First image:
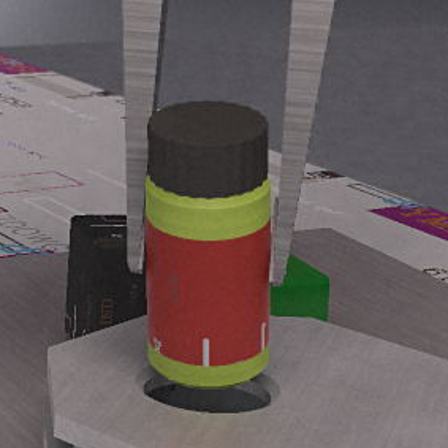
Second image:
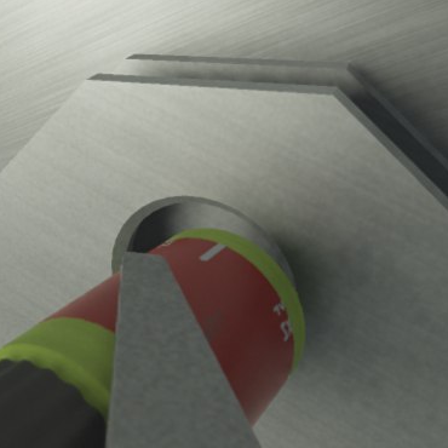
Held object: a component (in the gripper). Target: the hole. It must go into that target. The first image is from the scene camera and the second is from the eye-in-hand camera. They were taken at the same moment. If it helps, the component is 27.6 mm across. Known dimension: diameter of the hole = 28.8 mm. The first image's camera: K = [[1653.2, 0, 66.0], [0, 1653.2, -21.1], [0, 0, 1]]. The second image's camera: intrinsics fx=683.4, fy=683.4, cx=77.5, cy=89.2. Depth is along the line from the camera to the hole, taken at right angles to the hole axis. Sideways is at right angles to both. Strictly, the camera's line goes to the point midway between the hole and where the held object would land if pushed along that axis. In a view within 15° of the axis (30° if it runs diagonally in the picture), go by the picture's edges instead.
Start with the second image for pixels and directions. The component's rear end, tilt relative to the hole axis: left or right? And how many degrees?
11° left

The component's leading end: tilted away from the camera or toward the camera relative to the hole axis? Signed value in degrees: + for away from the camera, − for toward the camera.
0

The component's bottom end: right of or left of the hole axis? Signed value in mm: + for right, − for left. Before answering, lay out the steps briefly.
Leading end at [225, 305], hole at [198, 285]
Gap along the axis ≈ 3.4 mm
Pushed straight in, it lands at [231, 295]
Its miss has a component of 33.4 px right
Scale that way ≈ 6.17 px/mm
Offset = 33.4 / 6.17 = 5.4 mm
Final answer: 5.4
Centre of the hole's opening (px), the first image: [207, 384]
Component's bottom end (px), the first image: [208, 361]
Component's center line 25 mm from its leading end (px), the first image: [208, 263]
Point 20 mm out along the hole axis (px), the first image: [213, 299]
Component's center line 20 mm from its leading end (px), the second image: [165, 361]
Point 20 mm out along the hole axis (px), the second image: [158, 352]
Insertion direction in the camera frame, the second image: [0.45, -0.25, 0.86]
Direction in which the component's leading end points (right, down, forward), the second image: [0.60, -0.15, 0.79]
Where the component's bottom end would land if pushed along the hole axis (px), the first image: [207, 375]

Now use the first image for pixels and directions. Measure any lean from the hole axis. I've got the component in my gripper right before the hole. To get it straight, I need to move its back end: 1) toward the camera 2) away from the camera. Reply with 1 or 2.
2

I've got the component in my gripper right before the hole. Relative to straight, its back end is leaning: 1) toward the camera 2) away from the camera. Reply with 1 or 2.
1
